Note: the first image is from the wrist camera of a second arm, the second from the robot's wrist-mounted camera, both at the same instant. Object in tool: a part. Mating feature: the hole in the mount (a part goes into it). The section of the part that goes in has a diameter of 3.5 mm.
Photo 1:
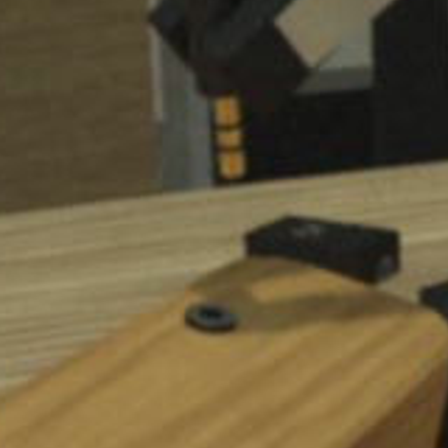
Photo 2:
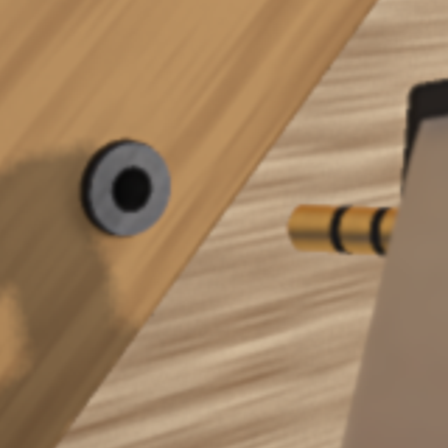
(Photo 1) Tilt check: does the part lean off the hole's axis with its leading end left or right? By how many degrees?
13.7° right
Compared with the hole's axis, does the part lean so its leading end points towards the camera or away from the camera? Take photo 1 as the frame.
away
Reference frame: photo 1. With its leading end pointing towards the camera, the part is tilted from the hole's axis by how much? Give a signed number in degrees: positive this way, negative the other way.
-9.0
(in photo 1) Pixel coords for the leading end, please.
[234, 173]
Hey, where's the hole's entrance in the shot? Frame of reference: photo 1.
[211, 313]
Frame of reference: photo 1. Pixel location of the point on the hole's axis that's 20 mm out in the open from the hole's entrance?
[231, 190]
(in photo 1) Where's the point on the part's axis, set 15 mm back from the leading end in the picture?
[224, 79]
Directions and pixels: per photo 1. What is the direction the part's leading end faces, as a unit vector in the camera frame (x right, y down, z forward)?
[0.02, 0.81, 0.59]
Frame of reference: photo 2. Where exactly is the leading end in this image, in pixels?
[297, 227]
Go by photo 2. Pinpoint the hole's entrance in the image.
[131, 189]
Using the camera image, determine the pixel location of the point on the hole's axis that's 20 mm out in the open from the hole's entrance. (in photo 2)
[274, 223]
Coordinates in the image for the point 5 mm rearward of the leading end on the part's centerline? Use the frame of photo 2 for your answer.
[352, 229]
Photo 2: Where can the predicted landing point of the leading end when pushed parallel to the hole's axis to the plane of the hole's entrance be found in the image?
[131, 188]
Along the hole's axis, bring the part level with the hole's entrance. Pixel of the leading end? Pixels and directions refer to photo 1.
[211, 314]
